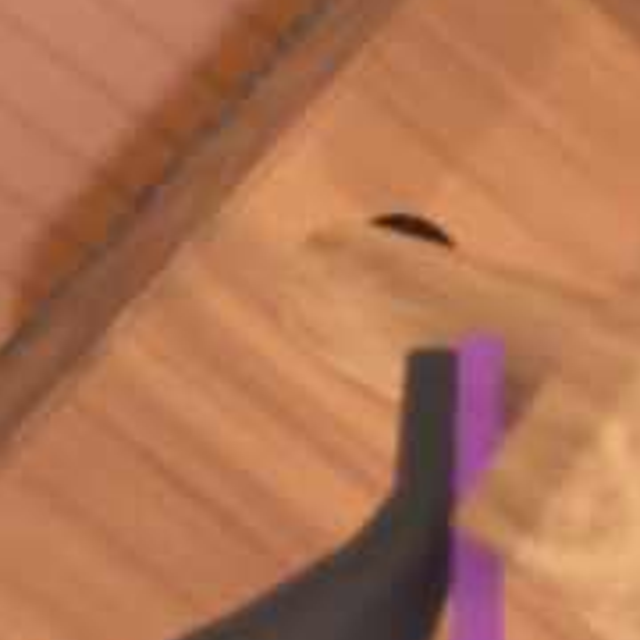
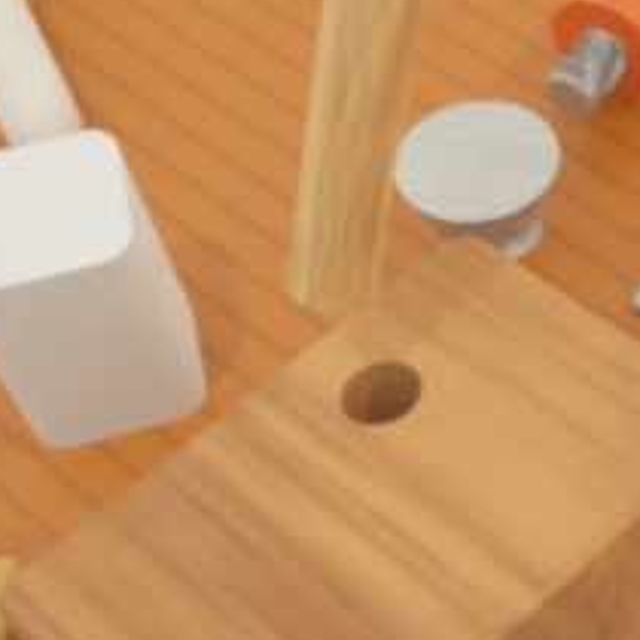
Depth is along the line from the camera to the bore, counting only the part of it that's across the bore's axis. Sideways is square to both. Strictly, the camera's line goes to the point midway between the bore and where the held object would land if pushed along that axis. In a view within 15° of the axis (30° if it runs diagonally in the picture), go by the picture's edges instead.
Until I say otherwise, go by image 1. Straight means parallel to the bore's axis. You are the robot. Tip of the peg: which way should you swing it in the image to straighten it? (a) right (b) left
a
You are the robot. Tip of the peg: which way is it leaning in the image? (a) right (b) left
b
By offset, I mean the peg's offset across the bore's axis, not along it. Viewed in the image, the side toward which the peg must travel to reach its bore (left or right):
Right
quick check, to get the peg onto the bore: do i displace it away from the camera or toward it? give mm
away from the camera, 4 mm
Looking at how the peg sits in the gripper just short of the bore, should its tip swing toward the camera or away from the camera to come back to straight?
Its tip should swing 18° toward the camera.
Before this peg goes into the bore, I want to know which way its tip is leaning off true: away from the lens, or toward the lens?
Away from the lens
